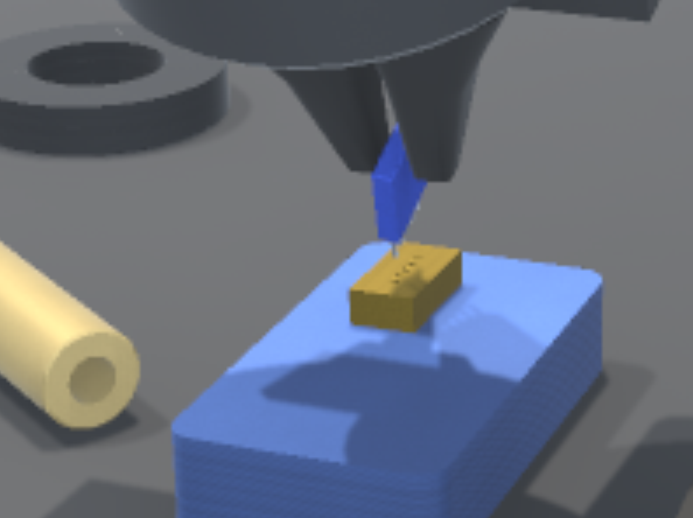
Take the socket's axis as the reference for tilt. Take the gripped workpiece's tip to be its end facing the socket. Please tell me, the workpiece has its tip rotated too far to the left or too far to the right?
Too far to the right.

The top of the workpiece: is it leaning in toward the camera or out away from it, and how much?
In toward the camera, 32 degrees

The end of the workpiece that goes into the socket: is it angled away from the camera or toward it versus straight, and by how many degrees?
Away from the camera, 32°

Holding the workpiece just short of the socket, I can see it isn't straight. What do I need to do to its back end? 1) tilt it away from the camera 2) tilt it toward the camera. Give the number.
1
